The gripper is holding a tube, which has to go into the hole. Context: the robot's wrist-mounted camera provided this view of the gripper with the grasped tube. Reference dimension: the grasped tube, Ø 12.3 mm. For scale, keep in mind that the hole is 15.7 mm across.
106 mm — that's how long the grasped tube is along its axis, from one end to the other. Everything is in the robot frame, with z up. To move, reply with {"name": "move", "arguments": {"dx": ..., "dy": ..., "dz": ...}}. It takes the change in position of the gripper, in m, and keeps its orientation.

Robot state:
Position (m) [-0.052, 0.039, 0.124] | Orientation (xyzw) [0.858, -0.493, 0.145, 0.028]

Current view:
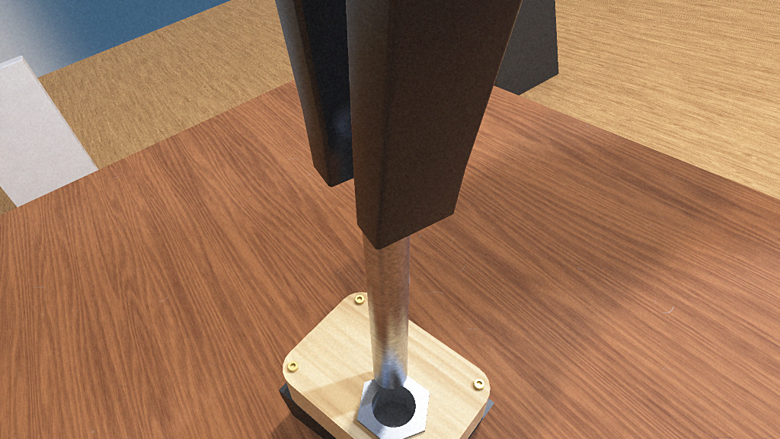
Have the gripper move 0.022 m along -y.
{"name": "move", "arguments": {"dx": 0.000, "dy": -0.022, "dz": 0.000}}
